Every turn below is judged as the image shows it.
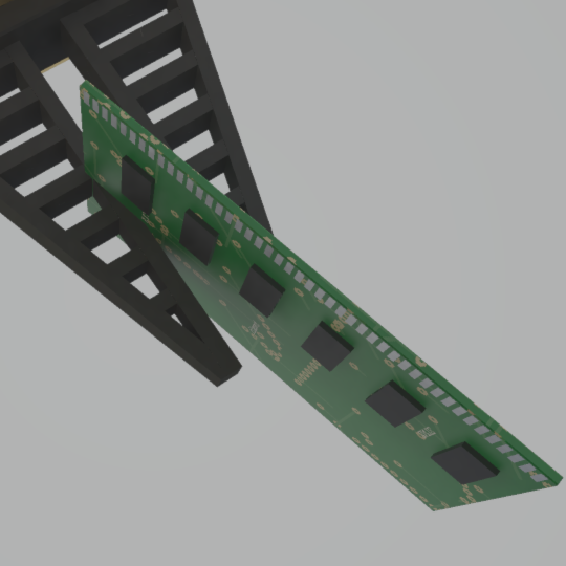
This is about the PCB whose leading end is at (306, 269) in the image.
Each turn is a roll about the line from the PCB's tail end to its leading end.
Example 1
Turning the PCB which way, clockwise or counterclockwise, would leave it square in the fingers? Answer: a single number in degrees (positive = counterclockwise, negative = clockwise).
-15
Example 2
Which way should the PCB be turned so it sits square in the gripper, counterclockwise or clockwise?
clockwise
